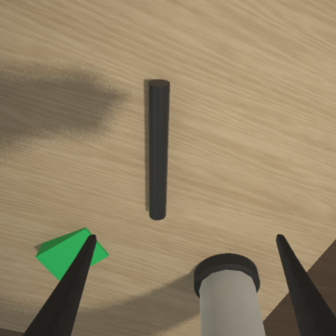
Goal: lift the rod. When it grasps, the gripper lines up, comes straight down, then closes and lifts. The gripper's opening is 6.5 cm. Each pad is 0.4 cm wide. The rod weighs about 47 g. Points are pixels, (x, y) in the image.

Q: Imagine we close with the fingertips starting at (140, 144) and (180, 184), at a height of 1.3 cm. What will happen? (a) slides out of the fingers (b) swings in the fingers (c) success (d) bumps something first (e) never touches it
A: a
